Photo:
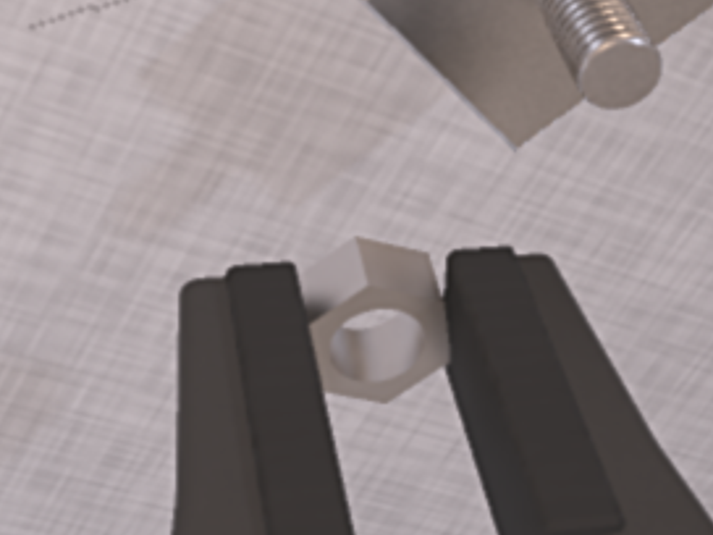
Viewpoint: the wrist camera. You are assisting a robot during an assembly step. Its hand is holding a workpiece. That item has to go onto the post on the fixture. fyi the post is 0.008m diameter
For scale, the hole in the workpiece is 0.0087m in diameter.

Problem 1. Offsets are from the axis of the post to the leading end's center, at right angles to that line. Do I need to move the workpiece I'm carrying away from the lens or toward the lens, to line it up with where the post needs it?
I need to move it toward the lens.
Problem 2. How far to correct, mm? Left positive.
-28.7 mm
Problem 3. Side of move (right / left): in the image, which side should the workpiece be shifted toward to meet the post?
Right
